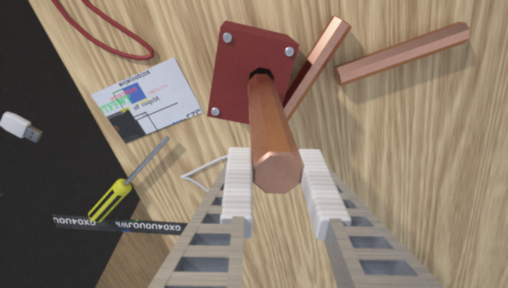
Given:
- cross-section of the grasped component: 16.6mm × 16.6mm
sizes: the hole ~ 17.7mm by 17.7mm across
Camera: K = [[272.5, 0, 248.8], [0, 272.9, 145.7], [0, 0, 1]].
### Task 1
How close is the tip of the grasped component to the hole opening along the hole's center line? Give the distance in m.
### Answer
Hard to tell from this far: about 0.000 to 0.016 m. A closer look would help.
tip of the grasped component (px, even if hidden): (260, 86)
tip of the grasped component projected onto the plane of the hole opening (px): (259, 82)
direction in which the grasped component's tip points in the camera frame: [-0.02, -0.48, 0.88]
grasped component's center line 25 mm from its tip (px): (262, 98)
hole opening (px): (261, 80)
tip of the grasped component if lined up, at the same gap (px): (262, 84)
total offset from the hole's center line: 0.002 m
